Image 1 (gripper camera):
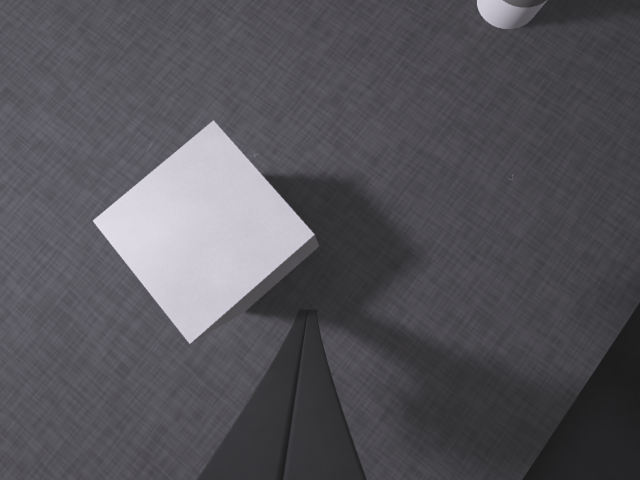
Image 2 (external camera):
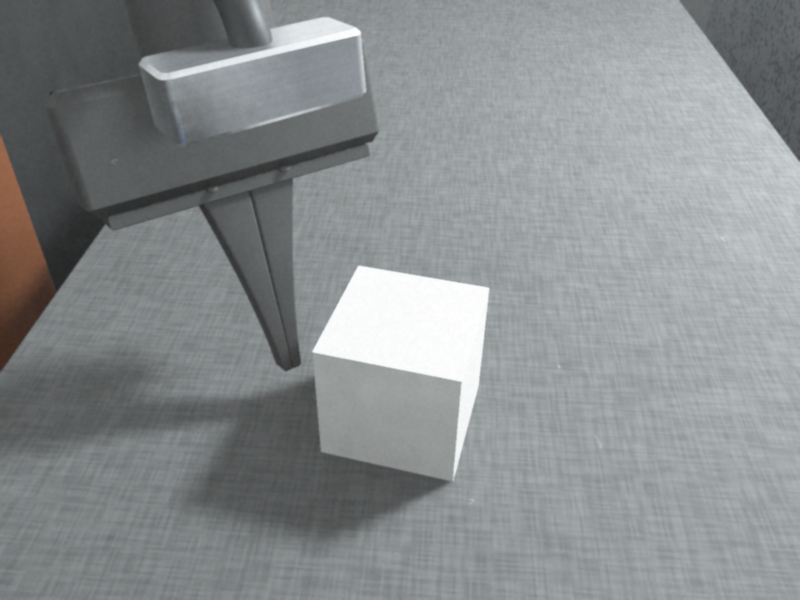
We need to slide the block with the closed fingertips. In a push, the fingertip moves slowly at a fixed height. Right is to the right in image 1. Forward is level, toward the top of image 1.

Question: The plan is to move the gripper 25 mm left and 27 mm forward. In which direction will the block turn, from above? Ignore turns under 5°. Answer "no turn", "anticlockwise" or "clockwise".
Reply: no turn
